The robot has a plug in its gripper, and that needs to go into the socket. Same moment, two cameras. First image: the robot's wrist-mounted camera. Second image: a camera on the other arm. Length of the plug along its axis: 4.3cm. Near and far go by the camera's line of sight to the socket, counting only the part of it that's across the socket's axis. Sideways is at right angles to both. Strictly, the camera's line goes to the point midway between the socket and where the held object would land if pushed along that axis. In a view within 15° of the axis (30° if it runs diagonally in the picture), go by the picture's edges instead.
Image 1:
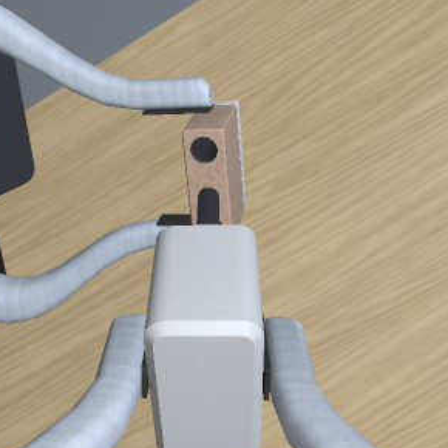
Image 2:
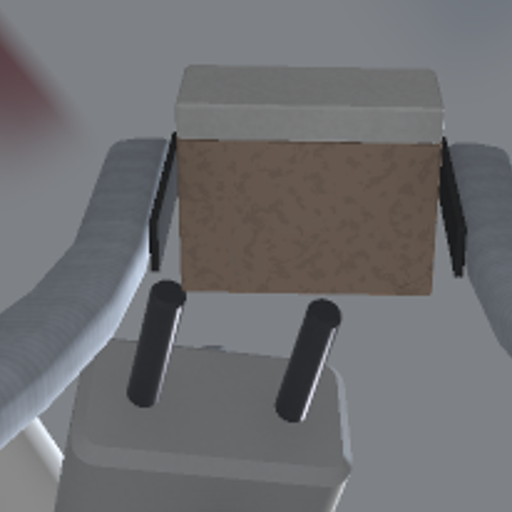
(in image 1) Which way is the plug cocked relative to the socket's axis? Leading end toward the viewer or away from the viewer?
toward
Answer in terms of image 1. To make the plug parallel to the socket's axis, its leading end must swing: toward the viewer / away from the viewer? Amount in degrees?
away, 8 deg
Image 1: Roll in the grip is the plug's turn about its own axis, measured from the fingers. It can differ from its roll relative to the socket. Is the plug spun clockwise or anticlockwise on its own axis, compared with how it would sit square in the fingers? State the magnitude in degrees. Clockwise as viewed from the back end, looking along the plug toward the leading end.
anticlockwise, 2 deg
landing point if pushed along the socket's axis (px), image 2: [248, 263]
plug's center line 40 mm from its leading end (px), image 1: [206, 388]
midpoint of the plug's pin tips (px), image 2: [248, 301]
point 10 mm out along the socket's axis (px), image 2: [305, 338]
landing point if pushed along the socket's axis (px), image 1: [213, 219]
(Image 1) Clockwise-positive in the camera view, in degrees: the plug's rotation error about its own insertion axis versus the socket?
5°
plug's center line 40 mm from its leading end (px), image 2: [187, 501]
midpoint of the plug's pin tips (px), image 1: [209, 230]
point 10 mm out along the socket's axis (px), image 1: [198, 210]
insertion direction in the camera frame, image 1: [0.18, -0.36, 0.92]
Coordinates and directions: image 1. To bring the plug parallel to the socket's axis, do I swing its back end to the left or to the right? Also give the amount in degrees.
left, 13 deg
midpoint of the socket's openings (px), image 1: [207, 190]
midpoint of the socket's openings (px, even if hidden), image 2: [307, 269]
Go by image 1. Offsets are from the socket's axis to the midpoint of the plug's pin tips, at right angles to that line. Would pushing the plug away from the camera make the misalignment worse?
Yes
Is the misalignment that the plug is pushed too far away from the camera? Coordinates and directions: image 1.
Yes
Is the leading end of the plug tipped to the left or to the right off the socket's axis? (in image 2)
right
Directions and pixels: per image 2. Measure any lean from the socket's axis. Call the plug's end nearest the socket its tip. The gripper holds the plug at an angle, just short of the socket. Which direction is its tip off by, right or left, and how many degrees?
Right, 13 degrees
